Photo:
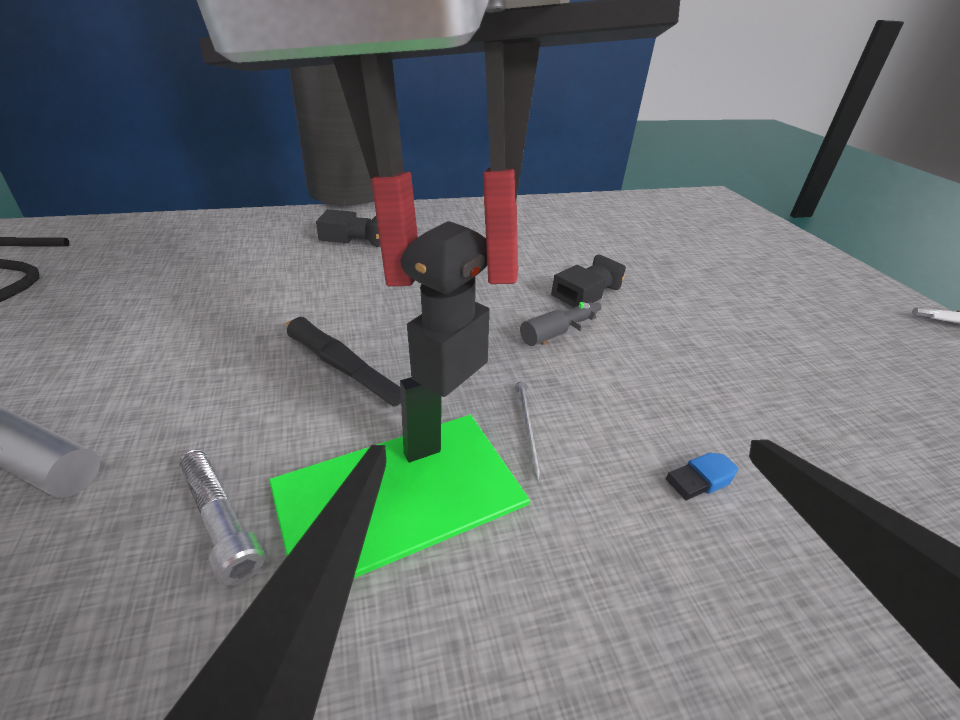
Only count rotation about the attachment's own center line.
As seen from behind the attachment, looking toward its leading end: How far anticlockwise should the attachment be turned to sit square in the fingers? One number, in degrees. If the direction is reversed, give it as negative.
32.3

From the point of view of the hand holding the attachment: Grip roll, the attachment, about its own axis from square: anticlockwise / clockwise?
Clockwise

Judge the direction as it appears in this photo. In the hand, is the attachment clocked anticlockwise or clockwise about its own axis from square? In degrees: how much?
32.3° clockwise
